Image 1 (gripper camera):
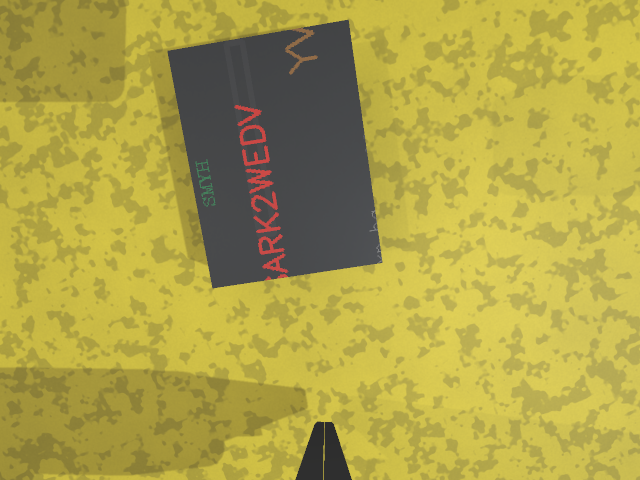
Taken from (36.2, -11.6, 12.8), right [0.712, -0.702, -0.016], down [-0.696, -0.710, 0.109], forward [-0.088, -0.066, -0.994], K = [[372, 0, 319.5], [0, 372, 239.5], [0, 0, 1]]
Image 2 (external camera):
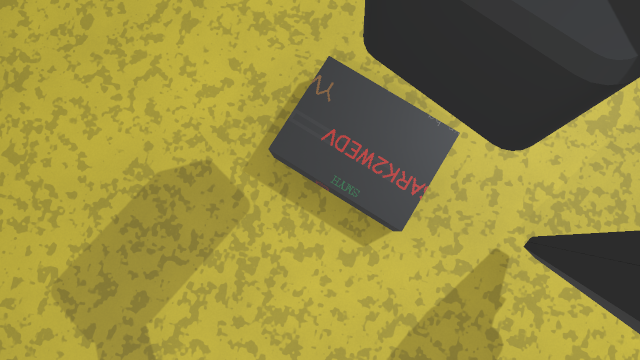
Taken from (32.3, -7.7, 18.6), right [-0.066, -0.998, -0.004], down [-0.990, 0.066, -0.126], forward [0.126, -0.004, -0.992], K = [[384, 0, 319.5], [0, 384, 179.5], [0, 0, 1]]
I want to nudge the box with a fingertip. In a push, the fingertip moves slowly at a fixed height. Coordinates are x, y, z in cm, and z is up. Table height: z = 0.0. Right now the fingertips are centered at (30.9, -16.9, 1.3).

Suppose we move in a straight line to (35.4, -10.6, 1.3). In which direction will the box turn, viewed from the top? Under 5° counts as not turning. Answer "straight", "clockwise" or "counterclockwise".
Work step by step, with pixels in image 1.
The push goes from (324, 428) to (285, 195).
In image 1, it goes mostly up.
The center of mass is at (281, 163).
The push's line passes through the center of mass.
Pushing up, through the center of mass, slides it with almost no turn.
Answer: straight
